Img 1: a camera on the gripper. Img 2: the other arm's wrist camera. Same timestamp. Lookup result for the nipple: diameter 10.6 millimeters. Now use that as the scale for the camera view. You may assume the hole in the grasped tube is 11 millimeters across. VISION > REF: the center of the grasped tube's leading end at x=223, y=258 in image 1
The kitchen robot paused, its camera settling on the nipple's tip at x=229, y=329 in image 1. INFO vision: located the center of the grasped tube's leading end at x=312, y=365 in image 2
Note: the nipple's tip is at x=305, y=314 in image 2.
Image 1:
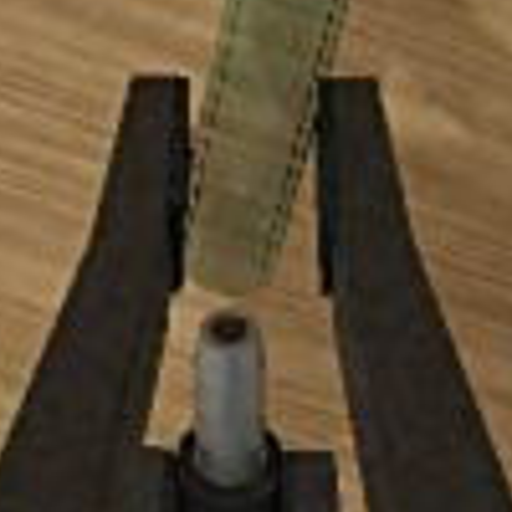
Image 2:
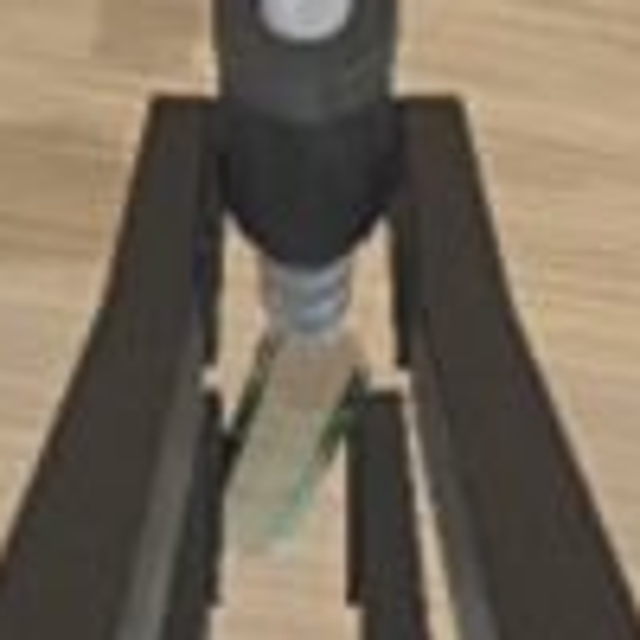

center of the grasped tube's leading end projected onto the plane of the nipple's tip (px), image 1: x=223, y=330
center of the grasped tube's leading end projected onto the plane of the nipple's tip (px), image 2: x=313, y=315
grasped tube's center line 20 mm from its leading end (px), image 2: x=284, y=432

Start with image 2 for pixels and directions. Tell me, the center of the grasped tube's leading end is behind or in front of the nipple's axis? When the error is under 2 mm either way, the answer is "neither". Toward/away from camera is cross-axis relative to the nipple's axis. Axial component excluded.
neither
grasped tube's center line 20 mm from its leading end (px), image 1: x=252, y=142
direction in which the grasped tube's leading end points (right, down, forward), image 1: [-0.17, 0.82, 0.54]
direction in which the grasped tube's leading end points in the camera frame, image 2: [0.13, -0.60, -0.79]
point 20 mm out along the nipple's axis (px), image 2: x=306, y=388
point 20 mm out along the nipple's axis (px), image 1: x=229, y=218
